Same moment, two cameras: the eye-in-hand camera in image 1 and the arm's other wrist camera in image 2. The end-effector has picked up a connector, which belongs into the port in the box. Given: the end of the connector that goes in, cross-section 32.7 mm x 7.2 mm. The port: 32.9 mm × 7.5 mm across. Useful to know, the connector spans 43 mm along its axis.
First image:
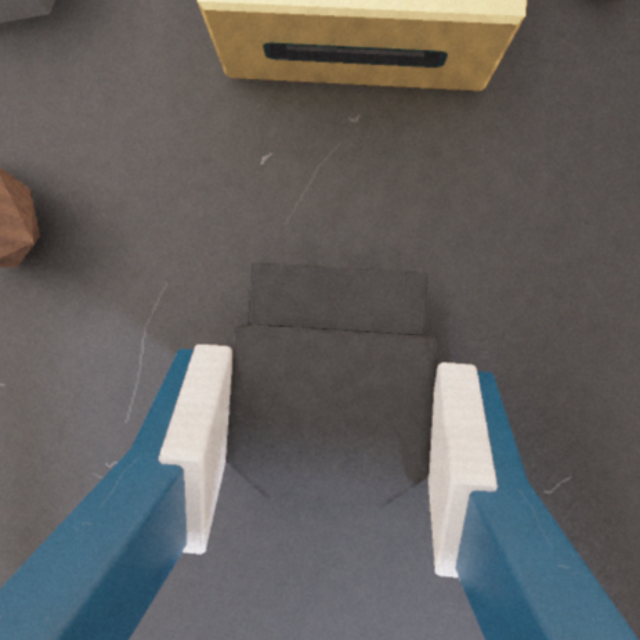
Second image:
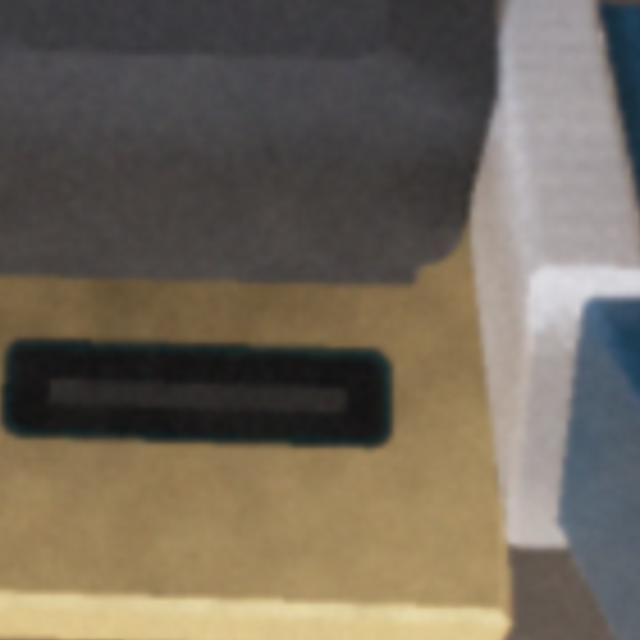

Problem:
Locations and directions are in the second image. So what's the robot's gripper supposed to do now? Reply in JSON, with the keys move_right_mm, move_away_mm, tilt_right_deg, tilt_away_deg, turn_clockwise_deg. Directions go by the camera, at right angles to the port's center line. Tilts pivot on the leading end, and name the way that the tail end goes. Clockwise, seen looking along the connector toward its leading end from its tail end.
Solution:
{"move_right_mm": 0.0, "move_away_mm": 0.0, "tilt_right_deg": 0, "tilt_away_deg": 0, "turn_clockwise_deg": 0}
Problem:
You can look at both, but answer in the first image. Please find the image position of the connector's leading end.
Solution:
(339, 269)
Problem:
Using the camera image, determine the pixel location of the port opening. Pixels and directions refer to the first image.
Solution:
(354, 55)
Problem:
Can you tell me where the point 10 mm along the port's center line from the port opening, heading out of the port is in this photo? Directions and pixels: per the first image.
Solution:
(350, 107)
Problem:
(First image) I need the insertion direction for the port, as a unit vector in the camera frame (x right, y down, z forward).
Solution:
[0.07, -1.00, 0.04]
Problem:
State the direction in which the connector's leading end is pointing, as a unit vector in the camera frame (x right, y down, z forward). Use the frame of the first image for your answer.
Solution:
[0.07, -1.00, 0.04]
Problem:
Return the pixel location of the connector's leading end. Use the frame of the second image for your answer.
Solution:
(200, 236)
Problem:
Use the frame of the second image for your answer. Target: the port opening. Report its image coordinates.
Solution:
(196, 392)
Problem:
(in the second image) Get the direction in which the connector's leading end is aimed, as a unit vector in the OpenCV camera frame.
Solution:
[0.05, 0.41, 0.91]
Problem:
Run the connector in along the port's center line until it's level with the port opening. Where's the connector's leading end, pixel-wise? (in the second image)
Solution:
(197, 393)
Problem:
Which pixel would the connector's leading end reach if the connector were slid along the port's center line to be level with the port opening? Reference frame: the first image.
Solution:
(354, 55)
